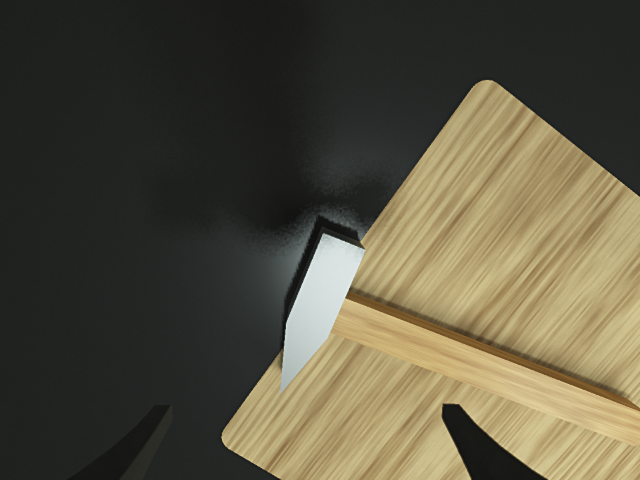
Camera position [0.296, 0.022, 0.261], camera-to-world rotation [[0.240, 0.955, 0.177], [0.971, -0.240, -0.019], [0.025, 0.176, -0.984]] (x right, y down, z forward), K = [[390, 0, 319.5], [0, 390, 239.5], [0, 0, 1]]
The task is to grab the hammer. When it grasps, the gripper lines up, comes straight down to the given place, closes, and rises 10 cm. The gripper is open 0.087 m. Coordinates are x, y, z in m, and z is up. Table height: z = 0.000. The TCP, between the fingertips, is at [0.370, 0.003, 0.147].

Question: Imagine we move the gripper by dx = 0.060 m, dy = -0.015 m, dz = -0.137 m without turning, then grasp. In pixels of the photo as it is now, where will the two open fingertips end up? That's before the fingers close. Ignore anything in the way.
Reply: [246, 372] and [371, 372]

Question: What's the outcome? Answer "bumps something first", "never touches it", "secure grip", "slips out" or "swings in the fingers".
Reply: swings in the fingers
